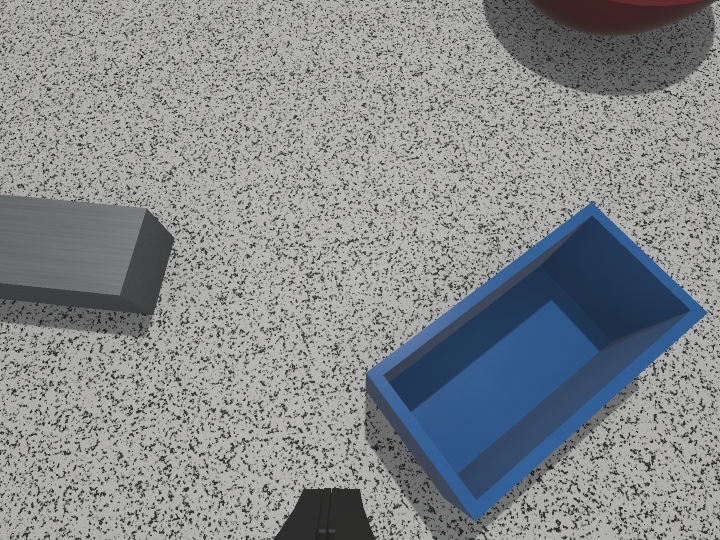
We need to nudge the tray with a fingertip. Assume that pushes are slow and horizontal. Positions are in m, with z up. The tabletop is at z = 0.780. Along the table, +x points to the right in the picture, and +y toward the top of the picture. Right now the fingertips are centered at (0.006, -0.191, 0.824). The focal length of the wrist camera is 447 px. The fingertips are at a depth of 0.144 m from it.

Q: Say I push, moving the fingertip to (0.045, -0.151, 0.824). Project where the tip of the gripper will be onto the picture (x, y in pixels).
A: (442, 376)

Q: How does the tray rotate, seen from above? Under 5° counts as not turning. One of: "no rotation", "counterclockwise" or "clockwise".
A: clockwise

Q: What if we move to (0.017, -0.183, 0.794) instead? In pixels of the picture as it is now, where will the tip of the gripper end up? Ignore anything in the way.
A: (364, 469)

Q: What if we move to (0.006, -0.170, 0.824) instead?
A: (333, 432)
